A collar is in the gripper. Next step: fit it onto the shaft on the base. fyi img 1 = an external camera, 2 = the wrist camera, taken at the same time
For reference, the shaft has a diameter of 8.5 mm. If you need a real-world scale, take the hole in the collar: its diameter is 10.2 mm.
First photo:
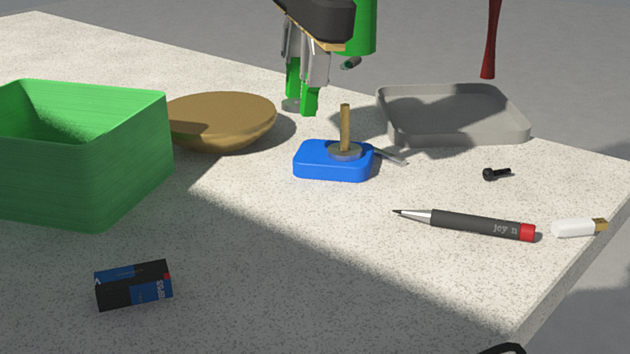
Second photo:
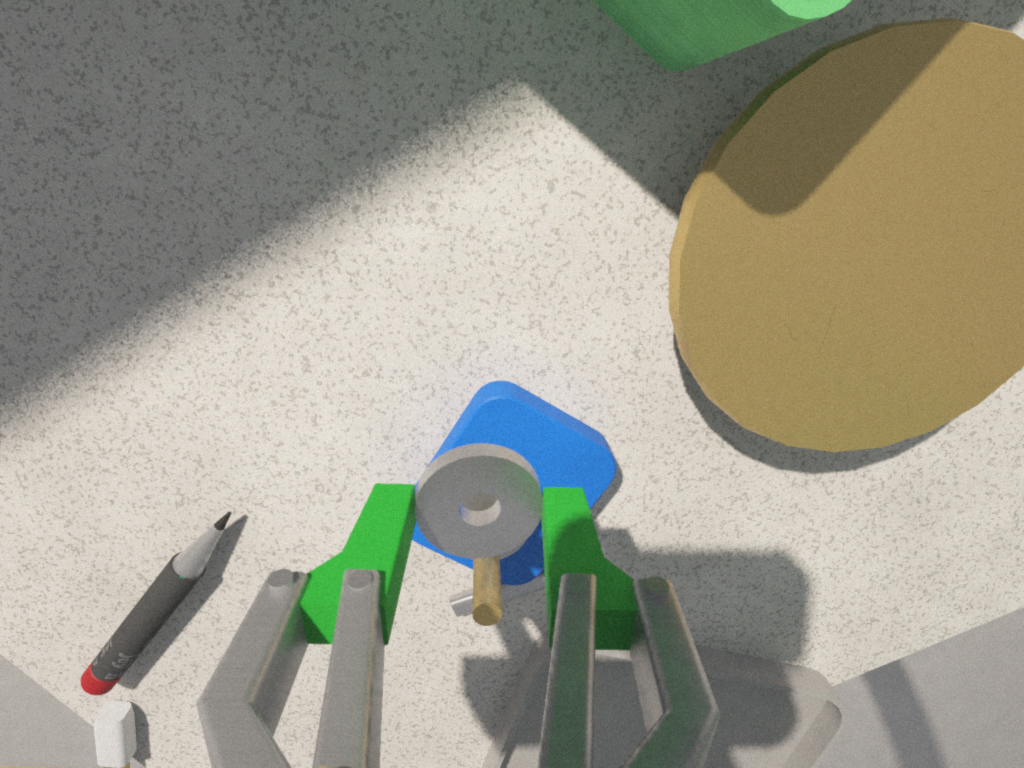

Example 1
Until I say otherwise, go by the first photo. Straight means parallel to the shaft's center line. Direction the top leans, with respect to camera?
Away from the camera.
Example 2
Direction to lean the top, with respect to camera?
Toward the camera.
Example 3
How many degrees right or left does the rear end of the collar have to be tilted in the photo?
3° left.
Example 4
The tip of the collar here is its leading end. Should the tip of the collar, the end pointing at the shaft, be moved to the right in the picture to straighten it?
Yes
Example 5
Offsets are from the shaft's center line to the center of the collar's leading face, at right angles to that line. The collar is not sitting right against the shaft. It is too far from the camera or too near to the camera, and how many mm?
Too near to the camera, by 16.1 mm.
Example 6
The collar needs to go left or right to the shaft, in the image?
Right
